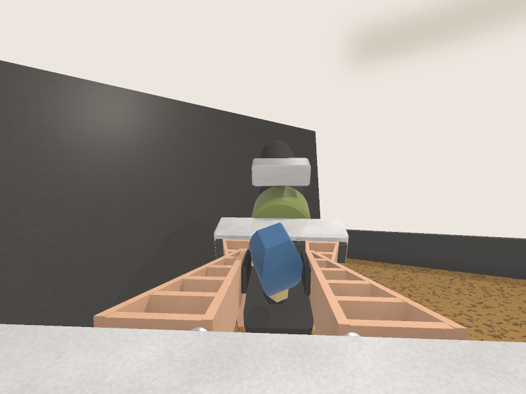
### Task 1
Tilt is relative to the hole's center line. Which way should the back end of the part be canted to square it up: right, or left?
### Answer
It should be canted right.
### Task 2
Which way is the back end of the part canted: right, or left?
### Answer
It's canted left.
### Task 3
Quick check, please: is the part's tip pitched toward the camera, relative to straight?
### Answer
No
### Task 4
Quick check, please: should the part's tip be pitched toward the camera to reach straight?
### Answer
Yes
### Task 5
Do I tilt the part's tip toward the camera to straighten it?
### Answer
Yes.
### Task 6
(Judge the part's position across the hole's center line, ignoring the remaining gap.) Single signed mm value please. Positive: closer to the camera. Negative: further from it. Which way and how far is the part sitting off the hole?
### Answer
3
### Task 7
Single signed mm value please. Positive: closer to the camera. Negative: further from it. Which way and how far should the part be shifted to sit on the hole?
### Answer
-3
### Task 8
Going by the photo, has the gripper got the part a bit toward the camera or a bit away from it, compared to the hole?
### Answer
A bit toward the camera, 3 mm.
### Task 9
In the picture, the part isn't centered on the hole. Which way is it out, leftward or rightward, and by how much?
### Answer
Rightward, 2 mm
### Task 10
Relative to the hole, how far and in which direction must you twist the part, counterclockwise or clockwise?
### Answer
Twist it 24° clockwise.
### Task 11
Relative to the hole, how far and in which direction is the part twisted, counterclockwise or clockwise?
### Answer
It's twisted 24° counterclockwise.
